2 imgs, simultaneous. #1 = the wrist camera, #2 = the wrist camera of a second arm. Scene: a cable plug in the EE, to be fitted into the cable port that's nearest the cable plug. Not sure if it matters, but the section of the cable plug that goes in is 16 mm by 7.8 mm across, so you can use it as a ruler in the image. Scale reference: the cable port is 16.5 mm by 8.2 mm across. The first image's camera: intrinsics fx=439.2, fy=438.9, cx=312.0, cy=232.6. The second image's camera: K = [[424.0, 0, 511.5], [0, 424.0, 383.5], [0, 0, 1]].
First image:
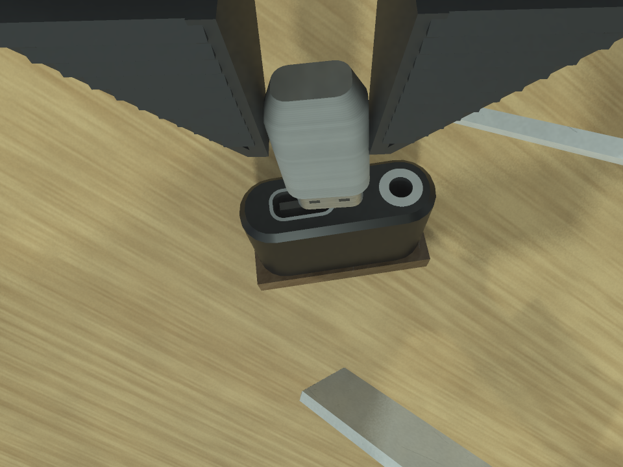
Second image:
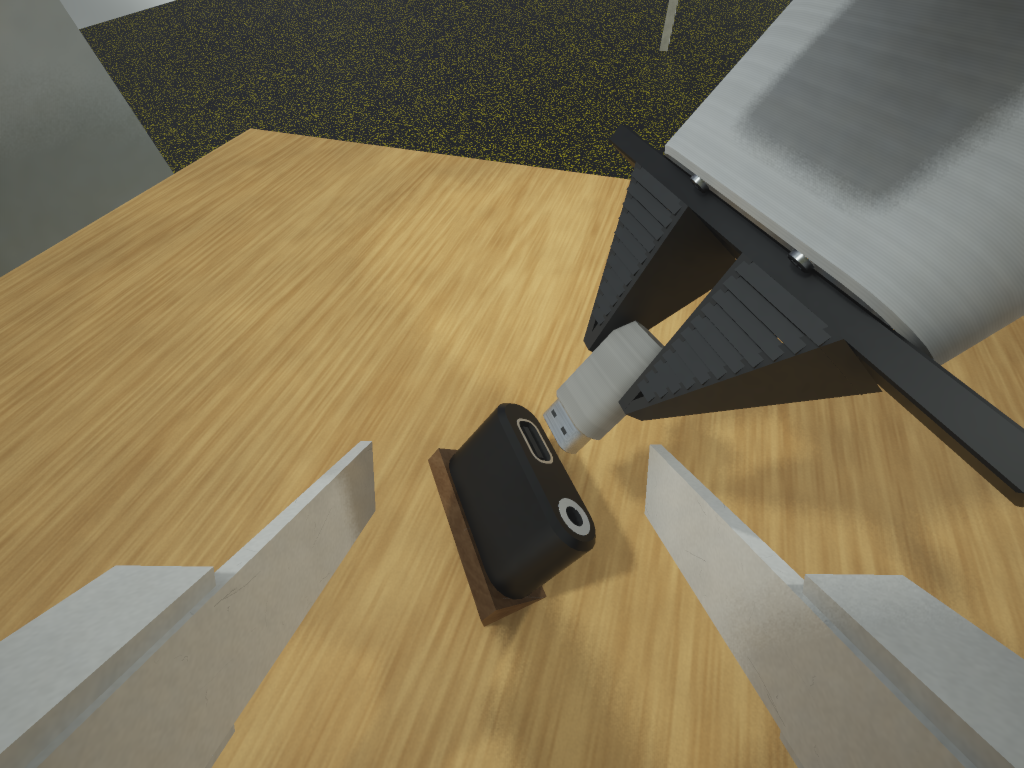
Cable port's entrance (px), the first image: (301, 202)
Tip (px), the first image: (330, 194)
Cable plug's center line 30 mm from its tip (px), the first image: (316, 114)
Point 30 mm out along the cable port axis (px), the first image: (289, 138)
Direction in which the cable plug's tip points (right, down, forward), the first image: [0.12, 0.42, 0.90]
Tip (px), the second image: (558, 433)
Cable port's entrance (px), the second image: (534, 440)
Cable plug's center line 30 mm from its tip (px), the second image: (630, 361)
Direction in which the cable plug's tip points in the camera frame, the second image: [-0.61, 0.70, 0.37]
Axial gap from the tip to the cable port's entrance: 12.5 mm
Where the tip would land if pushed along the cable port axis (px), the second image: (532, 458)
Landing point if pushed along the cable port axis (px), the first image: (331, 216)
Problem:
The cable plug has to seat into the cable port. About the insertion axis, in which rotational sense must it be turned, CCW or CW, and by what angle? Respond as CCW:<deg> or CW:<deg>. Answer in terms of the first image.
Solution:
CCW:7
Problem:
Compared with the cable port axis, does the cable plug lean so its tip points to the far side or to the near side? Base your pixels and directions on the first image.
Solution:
Near side
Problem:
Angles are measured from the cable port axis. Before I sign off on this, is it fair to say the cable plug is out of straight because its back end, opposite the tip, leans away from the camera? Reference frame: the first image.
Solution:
Yes
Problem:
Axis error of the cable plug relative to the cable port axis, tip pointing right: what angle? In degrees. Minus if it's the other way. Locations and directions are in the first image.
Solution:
3
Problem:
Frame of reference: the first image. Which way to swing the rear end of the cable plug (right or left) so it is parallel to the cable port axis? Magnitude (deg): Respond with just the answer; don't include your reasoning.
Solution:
Right, 3°
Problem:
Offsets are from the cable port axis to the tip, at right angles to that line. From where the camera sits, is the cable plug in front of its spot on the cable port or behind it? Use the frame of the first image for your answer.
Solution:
in front
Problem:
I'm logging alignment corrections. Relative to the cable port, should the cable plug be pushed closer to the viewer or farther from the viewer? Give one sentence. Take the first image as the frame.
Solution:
It should be pushed farther from the viewer.
